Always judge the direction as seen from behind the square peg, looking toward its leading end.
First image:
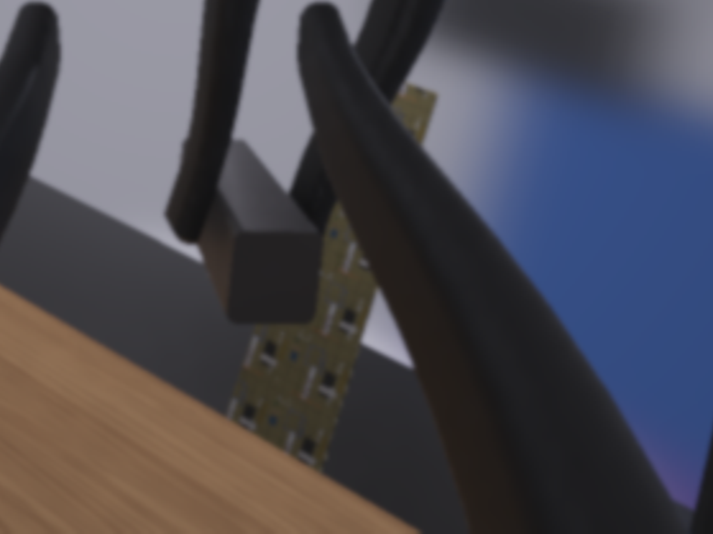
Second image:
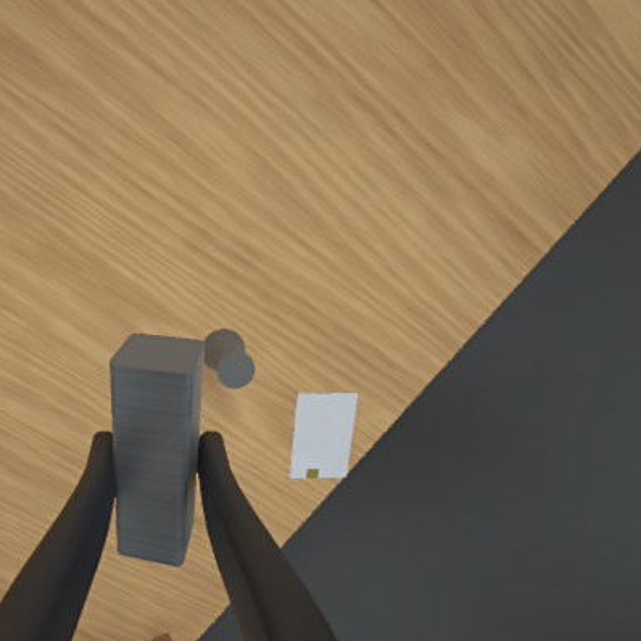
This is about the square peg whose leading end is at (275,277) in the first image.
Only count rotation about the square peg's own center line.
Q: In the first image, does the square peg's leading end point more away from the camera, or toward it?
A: Toward
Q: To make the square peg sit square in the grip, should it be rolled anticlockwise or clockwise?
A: Anticlockwise
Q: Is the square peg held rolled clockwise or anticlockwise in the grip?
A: Clockwise
